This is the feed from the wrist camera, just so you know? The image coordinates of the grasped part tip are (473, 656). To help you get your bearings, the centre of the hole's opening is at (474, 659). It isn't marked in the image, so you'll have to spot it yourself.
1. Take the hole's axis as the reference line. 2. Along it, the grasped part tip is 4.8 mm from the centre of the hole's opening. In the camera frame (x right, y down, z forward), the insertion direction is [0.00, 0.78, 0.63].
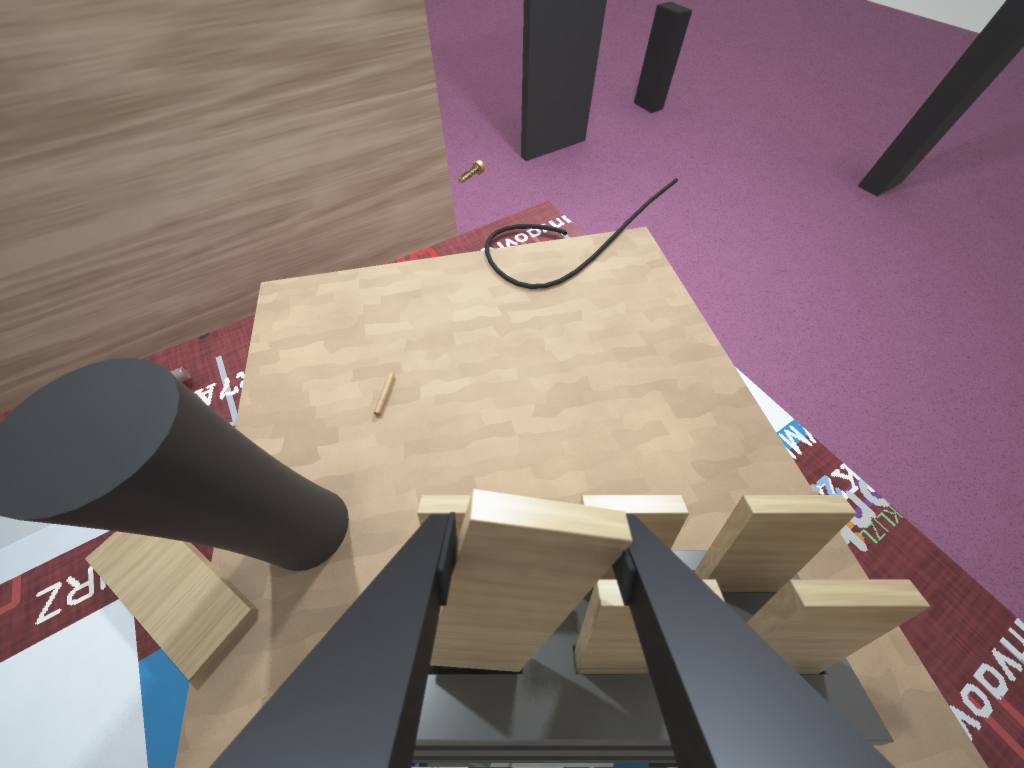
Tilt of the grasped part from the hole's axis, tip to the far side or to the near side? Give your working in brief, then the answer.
Tip at (473, 656)
50 mm back along its center line: (509, 591)
If it were straight, that would be at (459, 587)
The difference has a component of 17.1 px to the near side
At about 4.32 px/mm, that's 17.1 / 4.32 = 4.0 mm
Its back end leans asin(4.0 / 50) = 5° that way, so its tip points to the far side
Answer: Far side

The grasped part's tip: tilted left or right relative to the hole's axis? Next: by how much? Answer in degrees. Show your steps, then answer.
Tip at (473, 656)
50 mm back along its center line: (509, 591)
If it were straight, that would be at (459, 587)
The difference has a component of 47.8 px right
At about 4.28 px/mm, that's 47.8 / 4.28 = 11.2 mm
Its back end leans asin(11.2 / 50) = 13° that way, so its tip points left
Answer: 13 degrees left

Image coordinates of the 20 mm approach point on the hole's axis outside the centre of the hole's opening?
(469, 637)

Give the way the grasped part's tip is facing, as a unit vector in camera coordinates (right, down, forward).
[-0.24, 0.75, 0.62]

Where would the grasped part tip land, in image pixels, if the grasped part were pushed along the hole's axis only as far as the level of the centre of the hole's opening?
(474, 661)

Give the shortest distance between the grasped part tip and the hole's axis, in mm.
0.6
